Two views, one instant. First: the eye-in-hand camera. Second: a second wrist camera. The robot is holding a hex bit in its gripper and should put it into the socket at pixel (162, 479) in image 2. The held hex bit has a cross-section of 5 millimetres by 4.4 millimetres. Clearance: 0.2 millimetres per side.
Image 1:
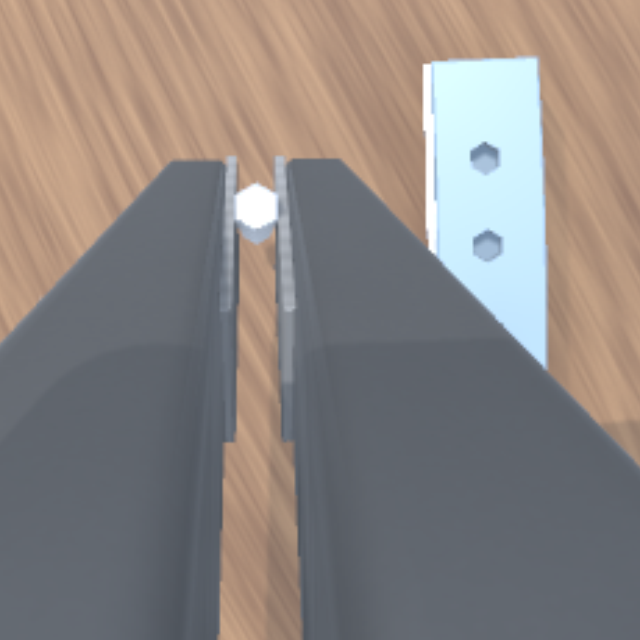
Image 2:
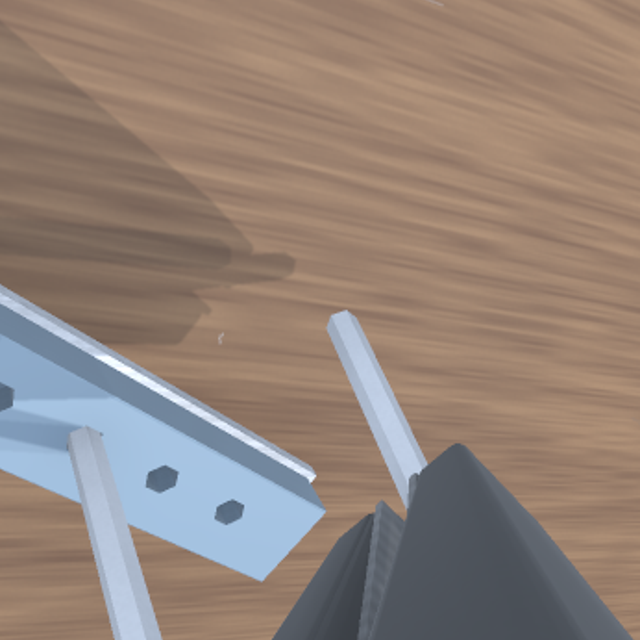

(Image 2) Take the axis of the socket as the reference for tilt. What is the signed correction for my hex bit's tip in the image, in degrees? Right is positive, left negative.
-7.9°
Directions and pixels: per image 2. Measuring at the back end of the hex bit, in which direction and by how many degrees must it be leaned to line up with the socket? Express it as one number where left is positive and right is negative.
-7.9°
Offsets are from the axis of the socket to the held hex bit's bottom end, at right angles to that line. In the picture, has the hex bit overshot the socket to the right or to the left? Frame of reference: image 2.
It has overshot to the right.
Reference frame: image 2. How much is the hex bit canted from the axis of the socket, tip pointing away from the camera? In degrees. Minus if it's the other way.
-6.7
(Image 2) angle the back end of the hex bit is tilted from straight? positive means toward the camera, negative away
-6.7°
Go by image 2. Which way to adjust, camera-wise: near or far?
Far.
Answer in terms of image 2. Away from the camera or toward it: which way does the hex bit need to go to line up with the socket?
away
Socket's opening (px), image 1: (487, 246)
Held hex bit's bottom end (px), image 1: (256, 229)
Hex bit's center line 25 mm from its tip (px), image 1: (256, 223)
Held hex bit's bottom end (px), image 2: (341, 321)
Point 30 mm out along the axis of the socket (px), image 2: (209, 607)
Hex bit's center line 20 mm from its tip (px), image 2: (380, 405)
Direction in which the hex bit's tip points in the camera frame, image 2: [-0.35, -0.66, 0.67]
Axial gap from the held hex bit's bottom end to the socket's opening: 3 mm
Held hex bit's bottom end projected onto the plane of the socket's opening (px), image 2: (335, 314)
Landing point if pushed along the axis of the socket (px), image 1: (259, 229)
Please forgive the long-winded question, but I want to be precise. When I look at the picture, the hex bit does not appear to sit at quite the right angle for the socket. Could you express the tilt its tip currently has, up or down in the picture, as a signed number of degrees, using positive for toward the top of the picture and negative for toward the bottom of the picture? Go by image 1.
-3.0°
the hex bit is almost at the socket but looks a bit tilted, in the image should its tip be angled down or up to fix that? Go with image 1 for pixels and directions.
its tip should be angled up.
